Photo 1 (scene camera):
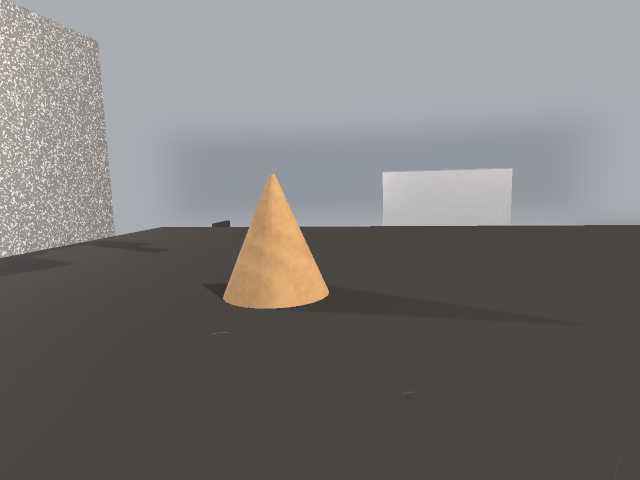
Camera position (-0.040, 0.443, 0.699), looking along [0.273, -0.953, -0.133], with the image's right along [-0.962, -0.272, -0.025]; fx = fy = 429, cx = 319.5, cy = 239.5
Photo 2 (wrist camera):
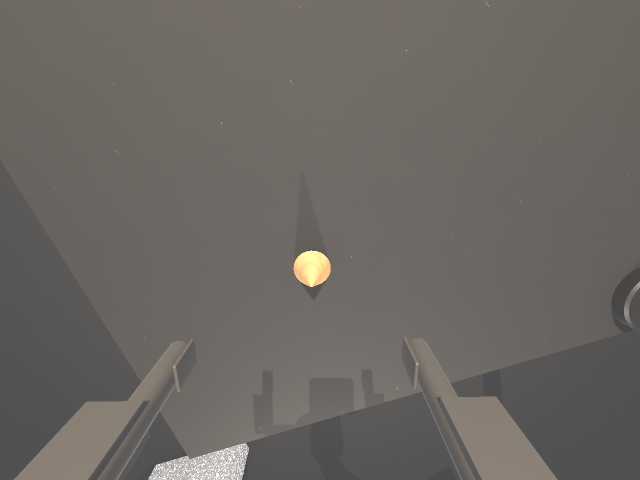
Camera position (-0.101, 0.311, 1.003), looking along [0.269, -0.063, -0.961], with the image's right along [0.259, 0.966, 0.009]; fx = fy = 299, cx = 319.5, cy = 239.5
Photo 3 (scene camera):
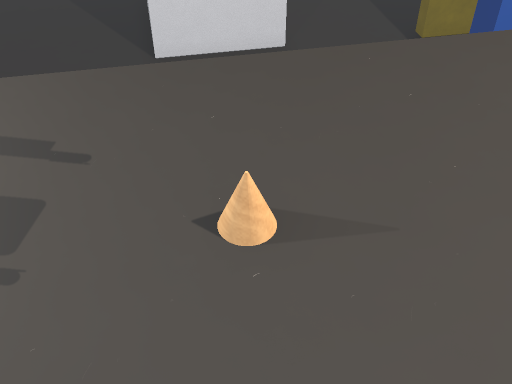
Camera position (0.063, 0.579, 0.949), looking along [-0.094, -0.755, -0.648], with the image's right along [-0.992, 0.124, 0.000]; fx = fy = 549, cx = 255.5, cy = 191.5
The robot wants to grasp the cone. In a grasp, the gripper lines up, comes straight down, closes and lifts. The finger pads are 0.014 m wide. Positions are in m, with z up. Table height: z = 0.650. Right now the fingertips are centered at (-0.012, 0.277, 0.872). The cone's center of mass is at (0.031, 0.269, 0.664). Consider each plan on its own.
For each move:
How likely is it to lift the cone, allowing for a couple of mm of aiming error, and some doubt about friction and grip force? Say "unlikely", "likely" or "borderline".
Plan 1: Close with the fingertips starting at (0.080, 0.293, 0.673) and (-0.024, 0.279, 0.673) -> unlikely
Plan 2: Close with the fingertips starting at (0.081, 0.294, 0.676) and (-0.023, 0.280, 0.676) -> unlikely
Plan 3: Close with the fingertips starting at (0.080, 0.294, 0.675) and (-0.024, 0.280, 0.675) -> unlikely
